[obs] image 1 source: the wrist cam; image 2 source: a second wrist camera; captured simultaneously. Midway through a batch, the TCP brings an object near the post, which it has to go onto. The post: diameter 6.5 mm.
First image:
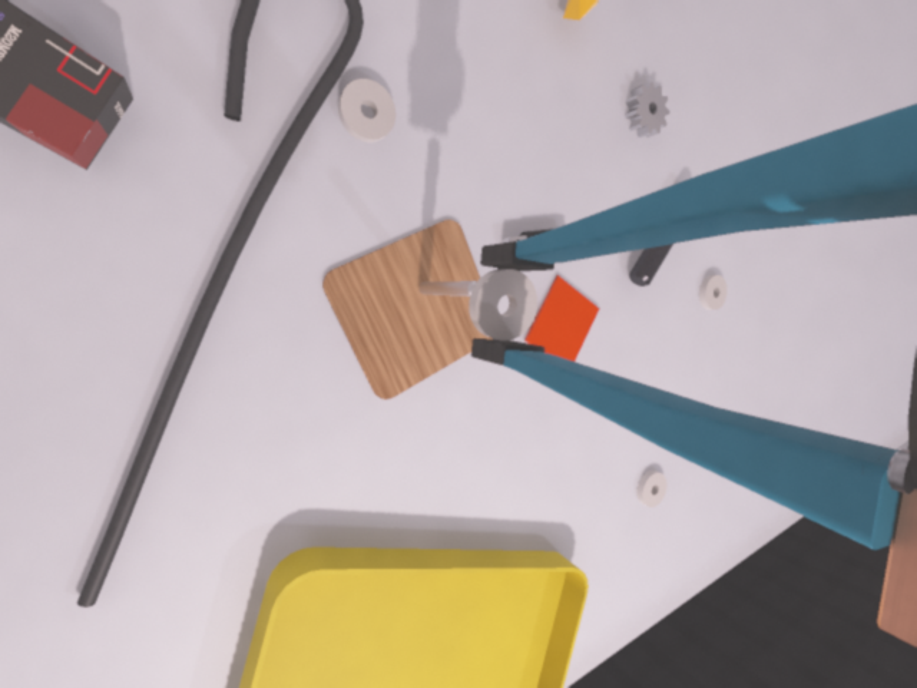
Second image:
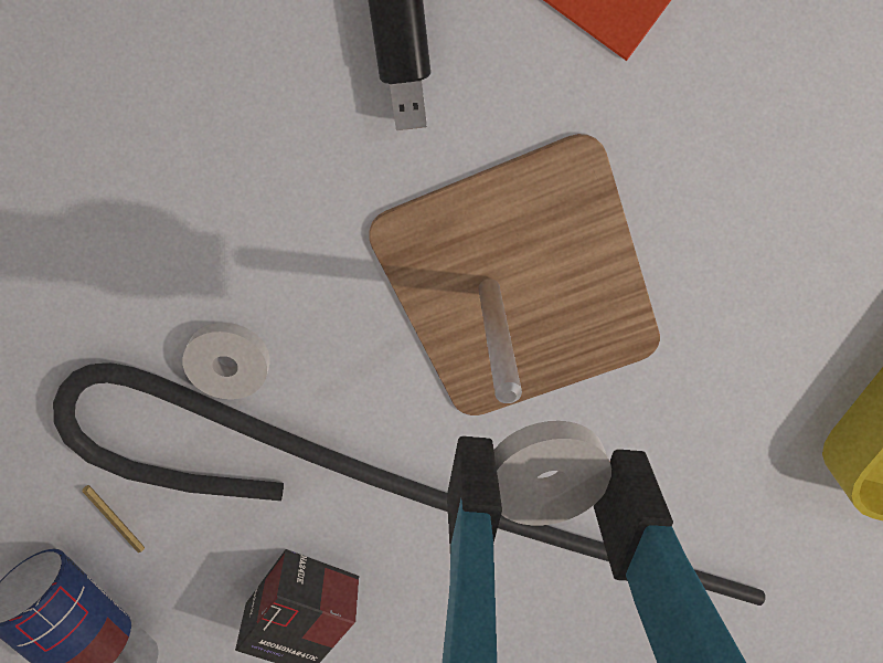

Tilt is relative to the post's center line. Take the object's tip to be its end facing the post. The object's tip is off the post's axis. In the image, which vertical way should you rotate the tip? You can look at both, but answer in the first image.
Down

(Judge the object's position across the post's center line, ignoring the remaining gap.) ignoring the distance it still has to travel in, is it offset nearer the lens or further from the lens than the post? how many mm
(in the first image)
nearer the lens, 2 mm

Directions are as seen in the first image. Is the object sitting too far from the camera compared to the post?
No

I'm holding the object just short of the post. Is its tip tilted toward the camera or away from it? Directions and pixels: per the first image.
Away from the camera.

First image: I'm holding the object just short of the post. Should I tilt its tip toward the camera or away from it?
Toward the camera.
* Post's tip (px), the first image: (476, 288)
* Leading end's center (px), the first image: (499, 303)
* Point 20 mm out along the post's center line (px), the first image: (502, 289)
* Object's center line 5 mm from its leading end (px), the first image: (506, 305)
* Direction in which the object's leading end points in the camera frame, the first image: [-0.43, -0.20, 0.88]
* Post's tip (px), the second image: (509, 396)
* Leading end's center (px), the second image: (544, 464)
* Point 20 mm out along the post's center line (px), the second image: (519, 454)
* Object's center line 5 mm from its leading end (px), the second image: (550, 482)
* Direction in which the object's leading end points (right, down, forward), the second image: [-0.12, -0.58, 0.81]
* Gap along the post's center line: 21 mm
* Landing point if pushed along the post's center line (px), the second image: (530, 403)
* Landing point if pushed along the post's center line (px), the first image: (471, 302)

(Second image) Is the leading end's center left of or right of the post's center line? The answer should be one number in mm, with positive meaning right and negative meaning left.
5

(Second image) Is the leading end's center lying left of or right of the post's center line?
Right
